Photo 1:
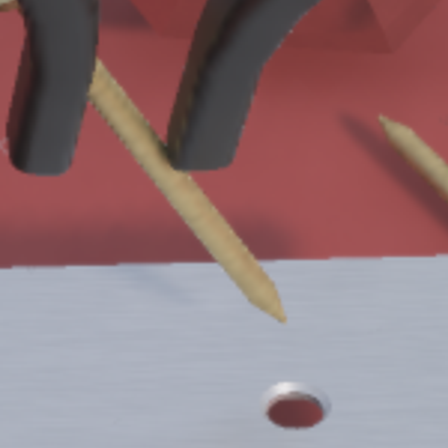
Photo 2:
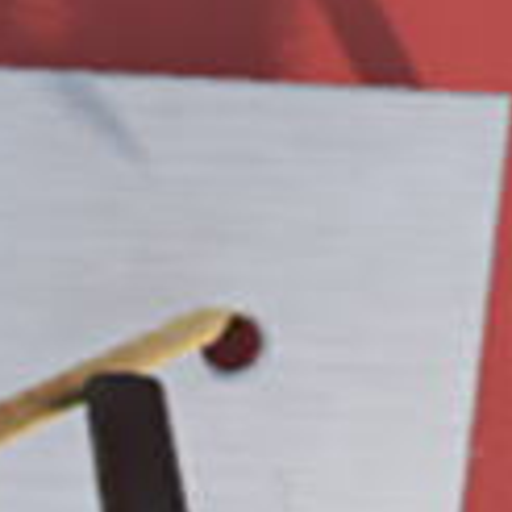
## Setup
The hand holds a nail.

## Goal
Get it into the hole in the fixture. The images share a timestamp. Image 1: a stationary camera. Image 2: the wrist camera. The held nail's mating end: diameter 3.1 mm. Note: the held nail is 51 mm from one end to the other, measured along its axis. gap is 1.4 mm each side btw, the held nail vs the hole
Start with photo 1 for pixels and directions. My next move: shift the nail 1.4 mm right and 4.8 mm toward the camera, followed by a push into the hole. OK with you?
No. Swing the nail's rear end 30.8° right and 7.0° away from the camera, pivoting on its tip. Then make that move, and slide it straight in.
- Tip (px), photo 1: (285, 322)
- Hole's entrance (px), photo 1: (295, 405)
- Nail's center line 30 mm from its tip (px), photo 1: (129, 125)
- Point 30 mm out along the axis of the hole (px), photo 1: (306, 163)
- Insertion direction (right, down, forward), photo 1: [-0.03, 0.73, 0.68]
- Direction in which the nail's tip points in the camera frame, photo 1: [0.49, 0.58, 0.66]
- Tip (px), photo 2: (230, 311)
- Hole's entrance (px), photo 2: (230, 345)
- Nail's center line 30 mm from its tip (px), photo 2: (35, 406)
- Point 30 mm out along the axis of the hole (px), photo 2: (252, 454)
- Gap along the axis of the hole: 6.6 mm
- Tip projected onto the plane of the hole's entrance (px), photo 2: (226, 292)
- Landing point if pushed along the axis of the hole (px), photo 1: (283, 373)
